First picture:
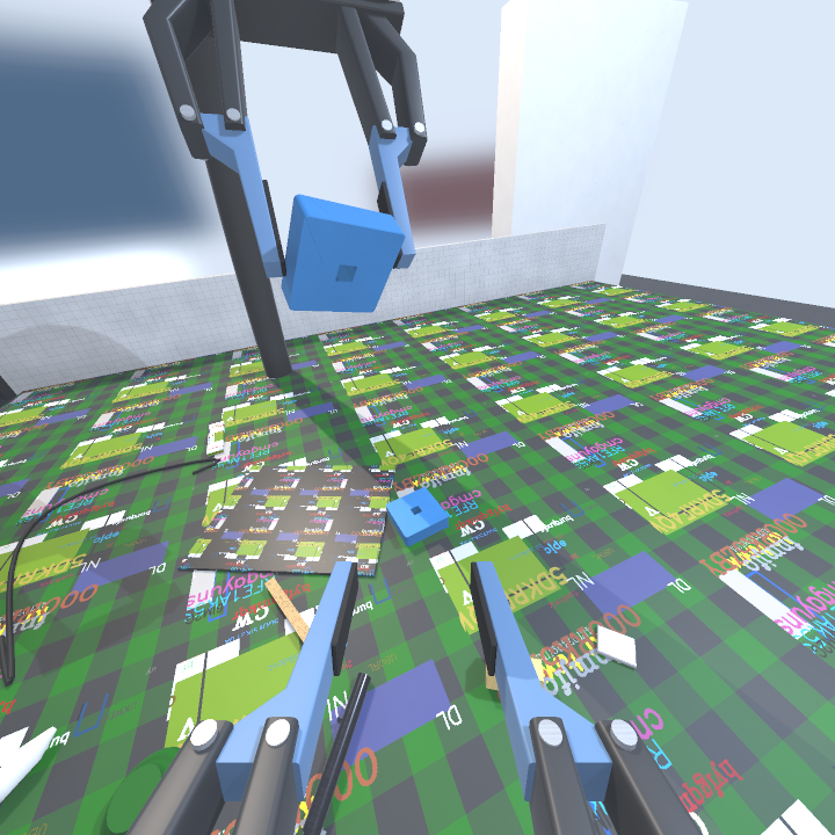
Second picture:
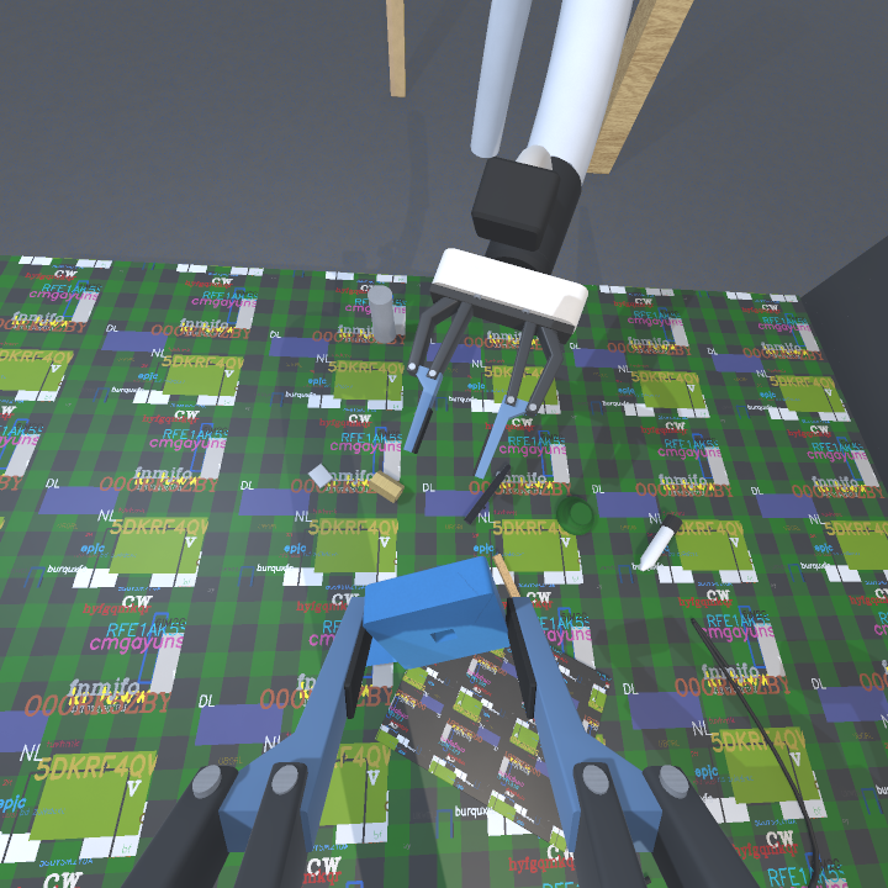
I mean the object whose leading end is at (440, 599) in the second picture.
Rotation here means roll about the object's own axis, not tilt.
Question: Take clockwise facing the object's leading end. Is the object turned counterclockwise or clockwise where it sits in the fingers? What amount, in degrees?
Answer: Clockwise, 15.6°
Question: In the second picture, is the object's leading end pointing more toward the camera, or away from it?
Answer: Away
